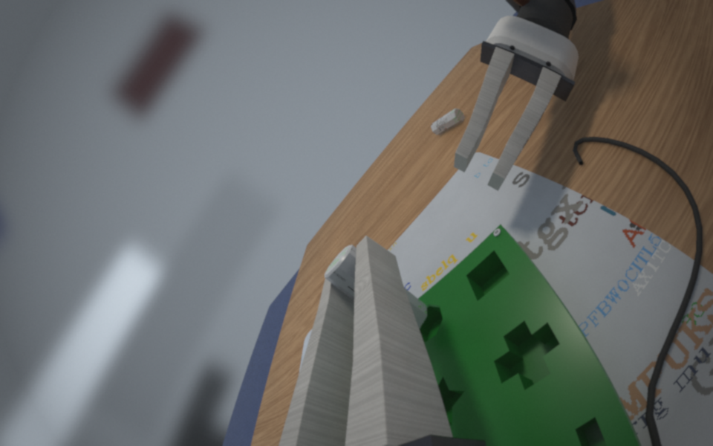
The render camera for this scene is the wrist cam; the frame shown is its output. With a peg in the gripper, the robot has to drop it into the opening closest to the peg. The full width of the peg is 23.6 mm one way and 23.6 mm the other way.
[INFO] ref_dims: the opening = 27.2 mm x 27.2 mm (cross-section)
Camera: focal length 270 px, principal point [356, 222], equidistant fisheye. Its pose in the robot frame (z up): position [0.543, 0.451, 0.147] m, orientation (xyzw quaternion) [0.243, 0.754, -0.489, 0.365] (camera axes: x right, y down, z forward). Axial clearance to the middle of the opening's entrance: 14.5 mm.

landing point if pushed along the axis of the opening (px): [429, 329]
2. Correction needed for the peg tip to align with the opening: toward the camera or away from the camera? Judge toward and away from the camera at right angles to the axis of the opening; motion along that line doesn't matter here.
away
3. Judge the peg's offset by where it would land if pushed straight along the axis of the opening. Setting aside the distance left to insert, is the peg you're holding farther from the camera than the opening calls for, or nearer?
Nearer
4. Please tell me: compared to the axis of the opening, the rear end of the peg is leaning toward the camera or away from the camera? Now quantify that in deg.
7° away
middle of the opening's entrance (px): [425, 323]
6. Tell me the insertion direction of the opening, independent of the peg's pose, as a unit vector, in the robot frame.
[0.00, 0.00, -1.00]
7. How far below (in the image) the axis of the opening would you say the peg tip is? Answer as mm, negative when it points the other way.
2.3
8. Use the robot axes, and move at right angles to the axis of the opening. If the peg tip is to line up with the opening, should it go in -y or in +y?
-y
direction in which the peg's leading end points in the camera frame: [0.76, 0.64, 0.11]
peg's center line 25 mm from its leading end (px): [386, 299]
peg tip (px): [414, 321]
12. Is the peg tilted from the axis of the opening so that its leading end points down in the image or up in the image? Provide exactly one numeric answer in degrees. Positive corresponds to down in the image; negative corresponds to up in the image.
7
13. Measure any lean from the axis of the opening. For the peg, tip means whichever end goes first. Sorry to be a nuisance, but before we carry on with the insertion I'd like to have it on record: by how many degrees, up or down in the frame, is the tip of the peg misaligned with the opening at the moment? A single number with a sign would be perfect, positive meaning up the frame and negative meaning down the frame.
-7°
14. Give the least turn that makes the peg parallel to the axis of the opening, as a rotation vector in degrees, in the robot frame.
[-10, 2, 0]
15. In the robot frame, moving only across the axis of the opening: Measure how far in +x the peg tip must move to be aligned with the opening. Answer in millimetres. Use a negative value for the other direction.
1.3
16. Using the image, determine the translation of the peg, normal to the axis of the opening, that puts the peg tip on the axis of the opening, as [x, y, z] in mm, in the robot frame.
[1.3, -6.9, 0.0]
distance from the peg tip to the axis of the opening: 7.0 mm
